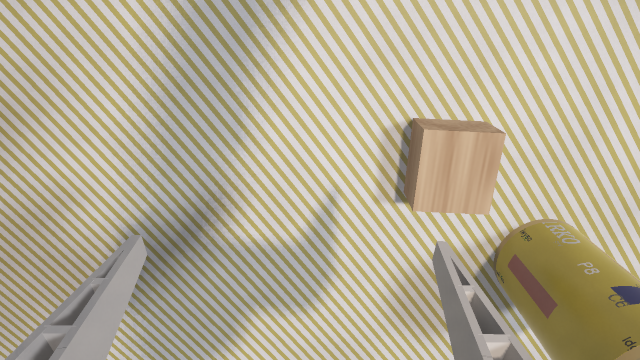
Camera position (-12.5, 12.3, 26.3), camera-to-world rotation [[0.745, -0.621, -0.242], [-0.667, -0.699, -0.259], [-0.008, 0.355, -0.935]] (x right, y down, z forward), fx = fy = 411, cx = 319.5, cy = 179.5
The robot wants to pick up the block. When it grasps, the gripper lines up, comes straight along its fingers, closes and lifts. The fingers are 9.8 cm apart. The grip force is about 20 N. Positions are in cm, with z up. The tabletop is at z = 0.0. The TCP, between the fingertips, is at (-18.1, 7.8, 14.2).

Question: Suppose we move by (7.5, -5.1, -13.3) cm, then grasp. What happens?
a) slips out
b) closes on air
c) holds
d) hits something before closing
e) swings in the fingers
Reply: c

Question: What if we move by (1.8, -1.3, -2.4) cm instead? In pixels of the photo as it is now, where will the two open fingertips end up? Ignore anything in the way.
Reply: (223, 209) and (475, 214)

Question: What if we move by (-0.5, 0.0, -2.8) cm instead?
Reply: (163, 218) and (406, 223)
